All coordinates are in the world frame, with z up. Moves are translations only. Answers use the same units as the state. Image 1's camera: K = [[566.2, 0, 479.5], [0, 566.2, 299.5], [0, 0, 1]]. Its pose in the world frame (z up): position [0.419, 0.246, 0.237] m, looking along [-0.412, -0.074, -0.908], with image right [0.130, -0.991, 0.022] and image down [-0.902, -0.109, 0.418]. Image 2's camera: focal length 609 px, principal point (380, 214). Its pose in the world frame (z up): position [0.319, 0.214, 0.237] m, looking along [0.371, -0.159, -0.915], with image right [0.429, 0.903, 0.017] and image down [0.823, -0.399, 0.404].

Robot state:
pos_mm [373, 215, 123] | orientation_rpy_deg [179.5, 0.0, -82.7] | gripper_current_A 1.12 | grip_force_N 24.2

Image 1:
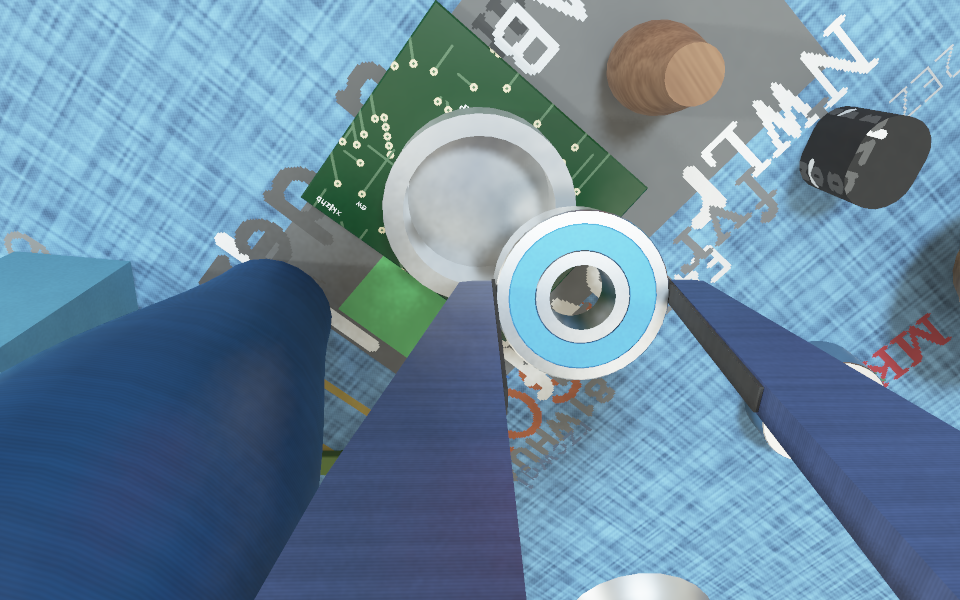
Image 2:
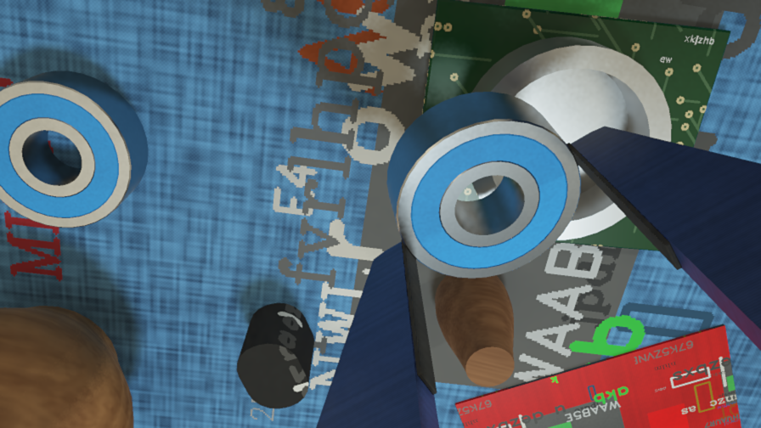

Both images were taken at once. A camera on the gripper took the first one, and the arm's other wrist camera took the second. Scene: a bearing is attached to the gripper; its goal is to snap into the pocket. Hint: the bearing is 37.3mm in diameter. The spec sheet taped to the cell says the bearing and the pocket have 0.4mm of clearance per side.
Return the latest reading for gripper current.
1.12 A
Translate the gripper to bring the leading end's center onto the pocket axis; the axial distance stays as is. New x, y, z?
[383, 238, 123]
